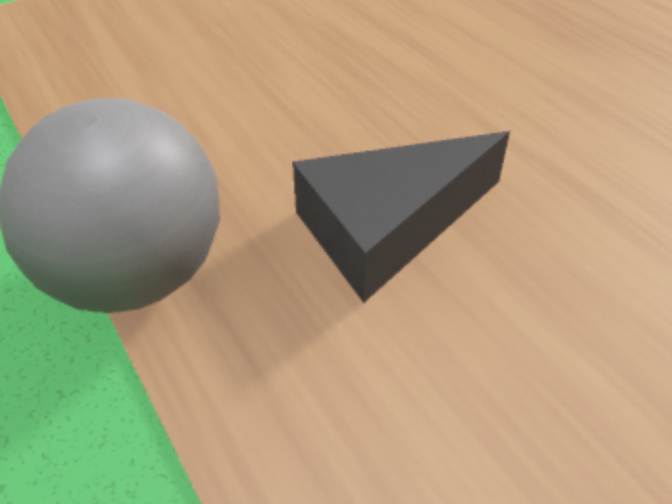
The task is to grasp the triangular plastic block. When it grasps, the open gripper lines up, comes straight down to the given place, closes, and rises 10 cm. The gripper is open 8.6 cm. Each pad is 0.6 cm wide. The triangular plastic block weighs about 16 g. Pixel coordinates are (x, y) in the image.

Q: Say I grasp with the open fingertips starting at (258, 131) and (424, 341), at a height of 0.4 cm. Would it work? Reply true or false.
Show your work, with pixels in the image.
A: Way in: clear.
The fingers overlap it by 1.4 cm from their tips.
Width at the pads: 3.4 cm
Once gripped, the pads press on it about 5° from head-on.
Weight: about 16 g
Center of mass: (390, 204), 1.4 cm horizontally from the middle of where it's gripped
The pads can hold that.
Answer: true
